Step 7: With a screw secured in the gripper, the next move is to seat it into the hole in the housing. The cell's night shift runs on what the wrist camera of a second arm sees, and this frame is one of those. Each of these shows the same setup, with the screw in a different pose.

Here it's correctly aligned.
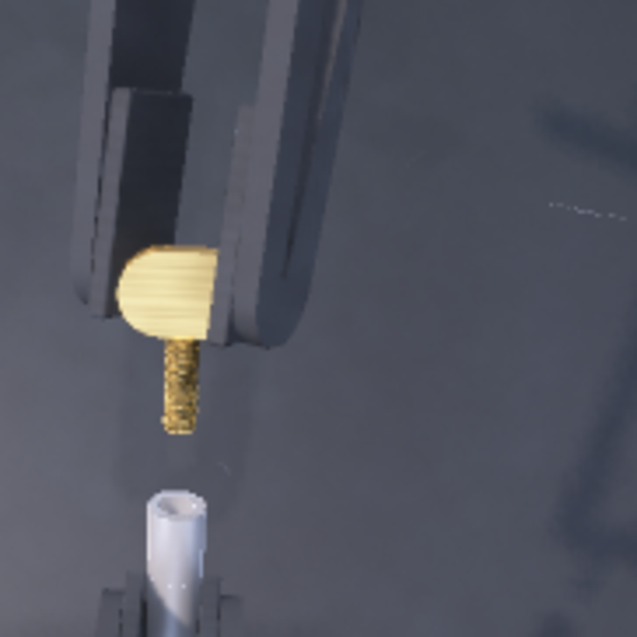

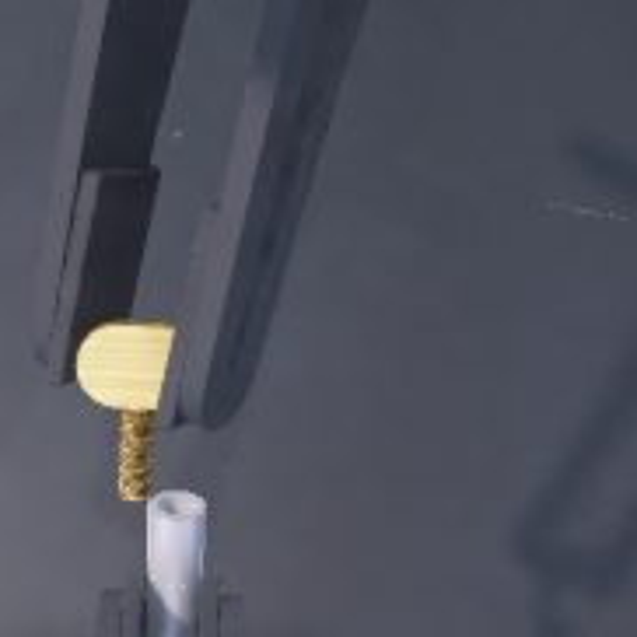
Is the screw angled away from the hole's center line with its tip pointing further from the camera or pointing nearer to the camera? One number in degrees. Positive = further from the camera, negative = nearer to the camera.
-5
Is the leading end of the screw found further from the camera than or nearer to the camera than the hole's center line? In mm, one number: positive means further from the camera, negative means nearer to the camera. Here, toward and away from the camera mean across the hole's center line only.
+2
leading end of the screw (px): (134, 495)
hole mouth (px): (176, 505)
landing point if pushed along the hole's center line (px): (134, 497)

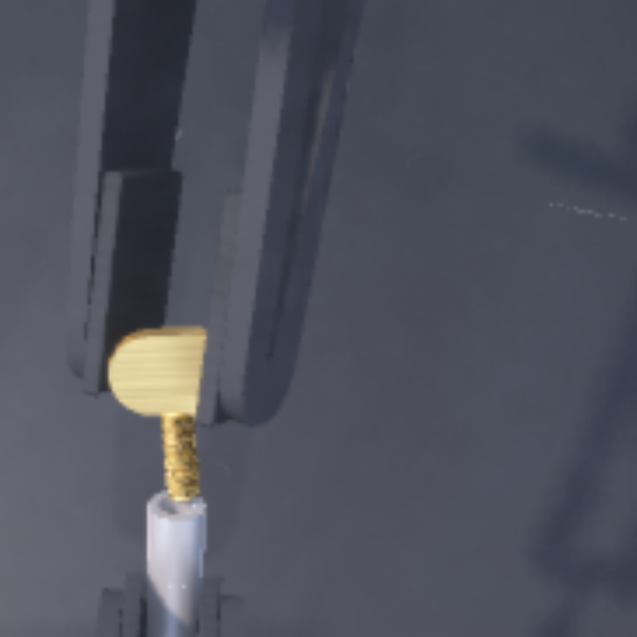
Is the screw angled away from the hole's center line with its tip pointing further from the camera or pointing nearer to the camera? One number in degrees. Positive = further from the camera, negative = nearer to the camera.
+4
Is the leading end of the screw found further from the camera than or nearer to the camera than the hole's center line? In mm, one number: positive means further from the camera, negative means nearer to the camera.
+1
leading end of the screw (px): (183, 493)
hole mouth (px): (176, 505)
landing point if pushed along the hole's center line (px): (183, 501)

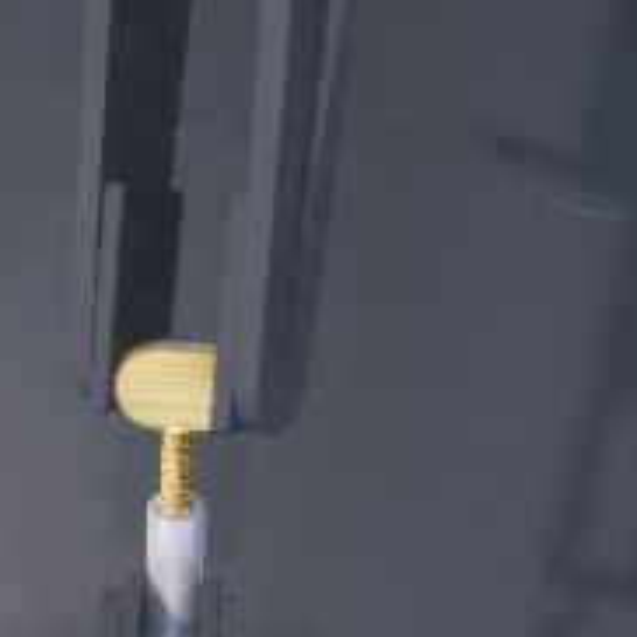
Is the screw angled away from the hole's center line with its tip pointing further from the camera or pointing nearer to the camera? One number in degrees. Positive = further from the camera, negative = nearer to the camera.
+6
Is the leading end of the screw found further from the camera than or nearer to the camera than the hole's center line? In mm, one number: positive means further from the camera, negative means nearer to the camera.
-2
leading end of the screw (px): (175, 507)
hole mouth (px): (176, 505)
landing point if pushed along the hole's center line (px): (175, 511)

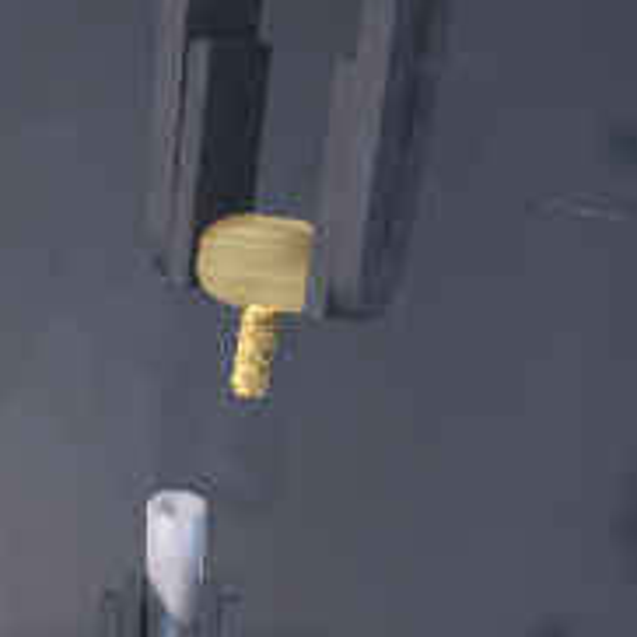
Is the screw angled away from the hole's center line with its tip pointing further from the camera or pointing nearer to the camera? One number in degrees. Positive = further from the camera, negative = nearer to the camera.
+17
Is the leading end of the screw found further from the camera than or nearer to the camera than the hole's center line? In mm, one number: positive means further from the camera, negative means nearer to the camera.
-4
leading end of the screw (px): (249, 386)
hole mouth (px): (176, 505)
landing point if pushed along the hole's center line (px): (239, 525)

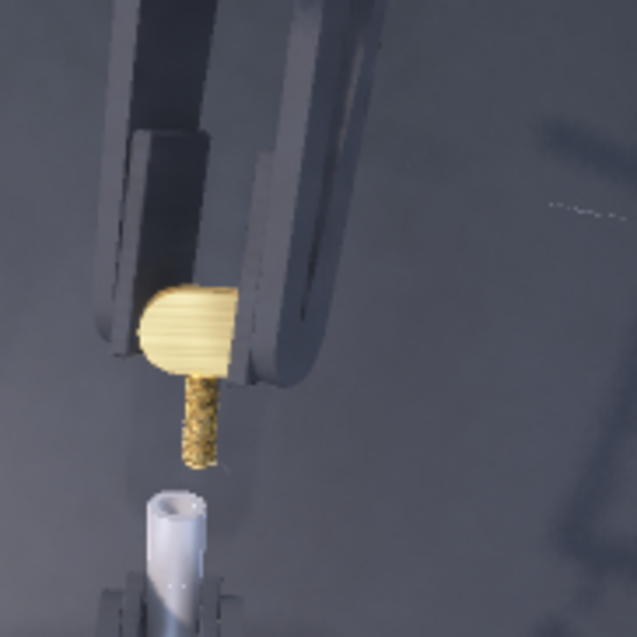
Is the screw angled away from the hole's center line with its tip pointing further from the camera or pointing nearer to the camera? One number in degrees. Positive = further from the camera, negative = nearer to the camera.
+1
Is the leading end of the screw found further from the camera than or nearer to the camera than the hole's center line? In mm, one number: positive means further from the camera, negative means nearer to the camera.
+1
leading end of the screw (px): (199, 460)
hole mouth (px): (176, 505)
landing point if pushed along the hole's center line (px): (197, 502)
